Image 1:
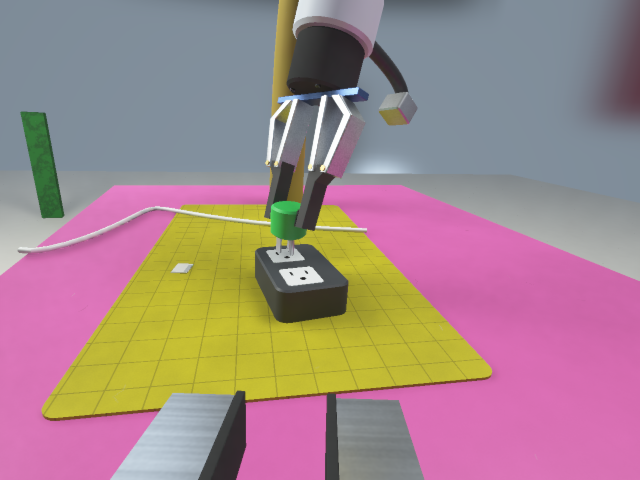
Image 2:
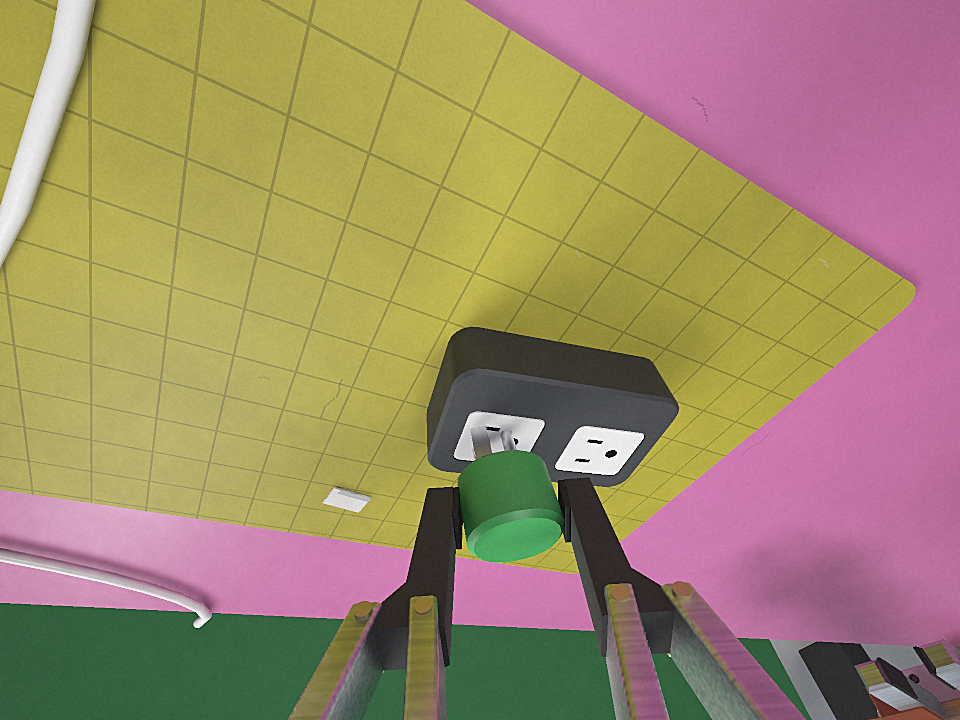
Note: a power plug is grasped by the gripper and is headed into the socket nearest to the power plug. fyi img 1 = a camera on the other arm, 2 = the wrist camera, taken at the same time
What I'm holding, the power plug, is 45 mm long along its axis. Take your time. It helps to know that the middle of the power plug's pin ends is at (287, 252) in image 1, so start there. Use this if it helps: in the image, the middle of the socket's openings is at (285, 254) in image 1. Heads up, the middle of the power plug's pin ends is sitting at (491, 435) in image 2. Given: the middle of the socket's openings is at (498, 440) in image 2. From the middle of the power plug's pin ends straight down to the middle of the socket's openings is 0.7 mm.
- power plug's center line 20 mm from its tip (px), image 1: (288, 232)
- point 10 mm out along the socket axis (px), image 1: (285, 244)
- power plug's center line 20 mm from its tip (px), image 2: (501, 477)
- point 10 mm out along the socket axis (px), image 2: (502, 460)
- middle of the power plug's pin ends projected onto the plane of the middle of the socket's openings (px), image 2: (491, 434)
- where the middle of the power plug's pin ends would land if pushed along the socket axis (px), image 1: (287, 253)

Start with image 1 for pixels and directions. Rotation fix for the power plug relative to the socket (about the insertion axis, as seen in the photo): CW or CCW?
CW

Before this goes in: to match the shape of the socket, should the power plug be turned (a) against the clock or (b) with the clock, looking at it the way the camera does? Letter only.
b

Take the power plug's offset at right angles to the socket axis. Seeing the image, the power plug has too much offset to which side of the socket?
The right

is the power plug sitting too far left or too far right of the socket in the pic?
too far right

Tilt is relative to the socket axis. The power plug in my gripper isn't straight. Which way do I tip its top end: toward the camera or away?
Away from the camera.

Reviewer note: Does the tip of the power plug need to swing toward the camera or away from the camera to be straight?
The tip needs to swing 4° toward the camera.

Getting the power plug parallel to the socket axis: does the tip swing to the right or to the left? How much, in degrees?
1 degree right

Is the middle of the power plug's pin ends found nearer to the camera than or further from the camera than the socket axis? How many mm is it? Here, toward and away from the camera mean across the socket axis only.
5 mm further

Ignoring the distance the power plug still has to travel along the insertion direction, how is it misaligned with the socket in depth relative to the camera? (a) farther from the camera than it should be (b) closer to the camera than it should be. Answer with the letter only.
a

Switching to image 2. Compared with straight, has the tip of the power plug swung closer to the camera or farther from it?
closer

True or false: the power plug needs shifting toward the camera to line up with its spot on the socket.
False

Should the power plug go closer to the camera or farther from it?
Farther
